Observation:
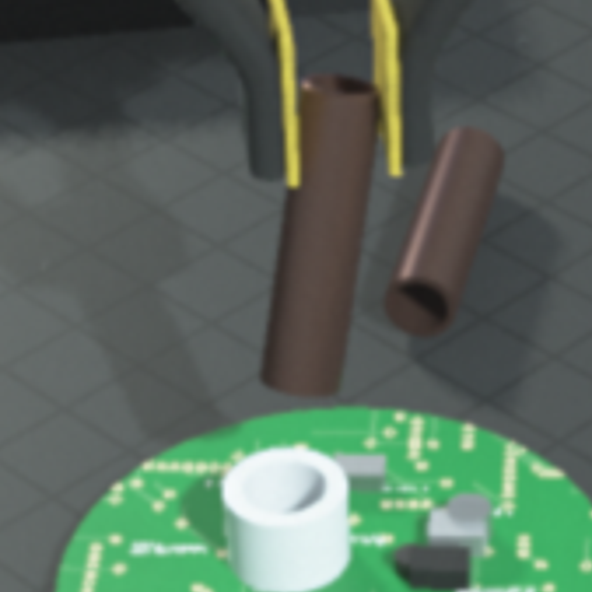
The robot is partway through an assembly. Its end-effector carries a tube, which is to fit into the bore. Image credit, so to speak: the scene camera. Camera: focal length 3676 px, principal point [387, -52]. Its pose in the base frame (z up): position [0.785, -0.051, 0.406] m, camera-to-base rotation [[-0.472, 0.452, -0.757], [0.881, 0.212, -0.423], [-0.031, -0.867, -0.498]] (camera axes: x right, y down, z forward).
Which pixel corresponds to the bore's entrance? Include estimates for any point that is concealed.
[284, 486]
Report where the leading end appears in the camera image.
[300, 382]
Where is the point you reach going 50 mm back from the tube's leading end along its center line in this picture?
[341, 97]
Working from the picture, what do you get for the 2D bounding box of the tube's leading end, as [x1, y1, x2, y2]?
[259, 367, 341, 397]
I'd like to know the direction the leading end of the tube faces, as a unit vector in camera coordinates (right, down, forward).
[-0.14, 0.96, 0.22]
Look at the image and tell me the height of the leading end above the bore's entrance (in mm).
18 mm
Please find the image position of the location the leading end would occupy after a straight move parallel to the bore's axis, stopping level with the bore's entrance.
[304, 466]
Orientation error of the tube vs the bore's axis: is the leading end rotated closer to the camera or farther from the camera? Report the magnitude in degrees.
Closer, 16.4°
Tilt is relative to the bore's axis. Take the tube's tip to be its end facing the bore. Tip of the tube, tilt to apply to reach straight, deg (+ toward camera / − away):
-16.4°
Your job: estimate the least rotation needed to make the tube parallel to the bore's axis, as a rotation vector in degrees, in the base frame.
[1, 20, 0]
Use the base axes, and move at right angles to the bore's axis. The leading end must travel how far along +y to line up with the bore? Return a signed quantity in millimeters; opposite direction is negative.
0
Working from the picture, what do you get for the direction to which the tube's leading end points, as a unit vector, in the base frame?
[0.33, -0.02, -0.94]
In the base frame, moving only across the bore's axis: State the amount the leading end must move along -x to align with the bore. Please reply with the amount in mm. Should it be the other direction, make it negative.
-6
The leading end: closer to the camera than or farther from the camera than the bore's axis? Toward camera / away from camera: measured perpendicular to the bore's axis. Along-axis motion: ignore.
Farther
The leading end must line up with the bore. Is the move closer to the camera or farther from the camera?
Closer
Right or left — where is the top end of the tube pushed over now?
It is pushed over to the right.
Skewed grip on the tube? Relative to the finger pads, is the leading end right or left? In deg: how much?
Left, 12.1°
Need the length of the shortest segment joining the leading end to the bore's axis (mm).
6 mm
